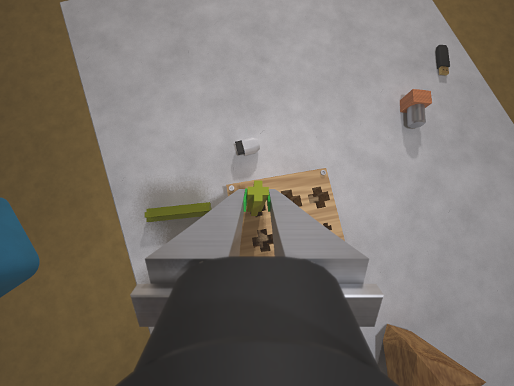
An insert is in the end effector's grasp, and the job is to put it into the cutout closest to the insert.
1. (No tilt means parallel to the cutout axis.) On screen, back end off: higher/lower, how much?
Higher, 3°

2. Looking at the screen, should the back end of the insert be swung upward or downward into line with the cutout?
downward

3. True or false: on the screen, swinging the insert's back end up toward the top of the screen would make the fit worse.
True

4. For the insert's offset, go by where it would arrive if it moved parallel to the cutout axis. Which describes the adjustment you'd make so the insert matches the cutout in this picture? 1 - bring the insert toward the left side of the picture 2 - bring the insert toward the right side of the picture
2

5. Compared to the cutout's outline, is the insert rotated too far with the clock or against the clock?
with

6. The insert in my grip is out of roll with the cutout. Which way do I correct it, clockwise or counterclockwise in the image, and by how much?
Counterclockwise, by 11°.
